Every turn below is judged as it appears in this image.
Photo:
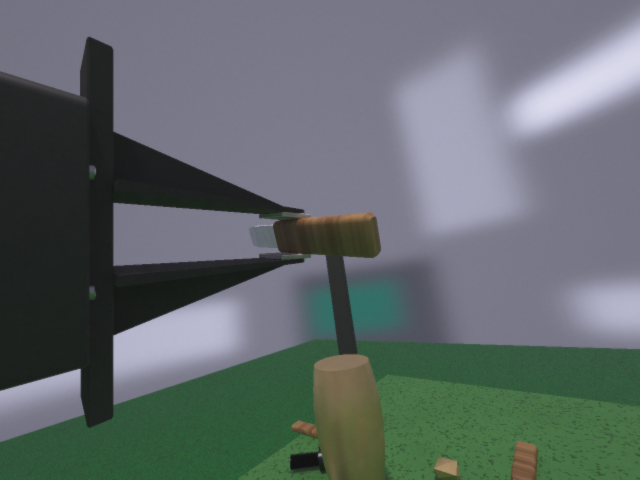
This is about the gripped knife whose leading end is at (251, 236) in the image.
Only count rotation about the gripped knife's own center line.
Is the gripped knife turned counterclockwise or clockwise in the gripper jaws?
Counterclockwise

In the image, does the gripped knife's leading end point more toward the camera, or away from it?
Away
